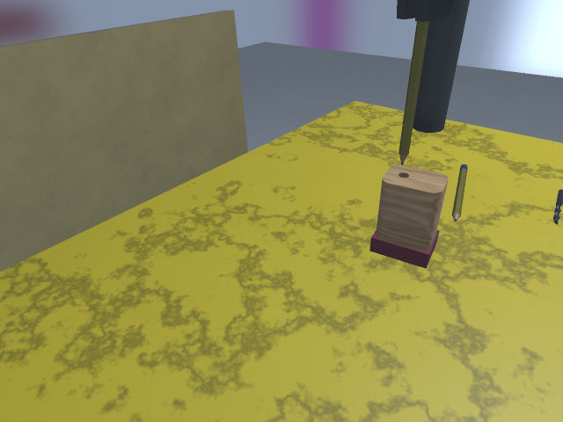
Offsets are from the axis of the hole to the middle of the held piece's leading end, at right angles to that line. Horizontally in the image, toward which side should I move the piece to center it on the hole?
The right.
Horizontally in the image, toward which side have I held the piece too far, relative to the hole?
The left.
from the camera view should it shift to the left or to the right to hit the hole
to the right
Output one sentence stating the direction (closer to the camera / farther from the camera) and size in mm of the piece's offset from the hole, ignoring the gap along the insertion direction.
The piece is 2.5 mm farther from the camera.
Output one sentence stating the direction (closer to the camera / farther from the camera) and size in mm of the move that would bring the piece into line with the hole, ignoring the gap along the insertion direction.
Move it 2.5 mm closer to the camera.
